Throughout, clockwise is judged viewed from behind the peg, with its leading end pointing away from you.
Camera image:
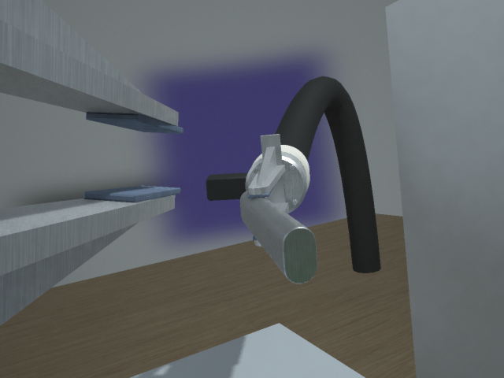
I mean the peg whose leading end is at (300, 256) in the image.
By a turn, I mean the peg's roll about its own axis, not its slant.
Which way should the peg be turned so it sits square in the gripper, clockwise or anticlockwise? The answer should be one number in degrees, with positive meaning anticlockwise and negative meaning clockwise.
-2
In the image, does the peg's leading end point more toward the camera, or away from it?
toward
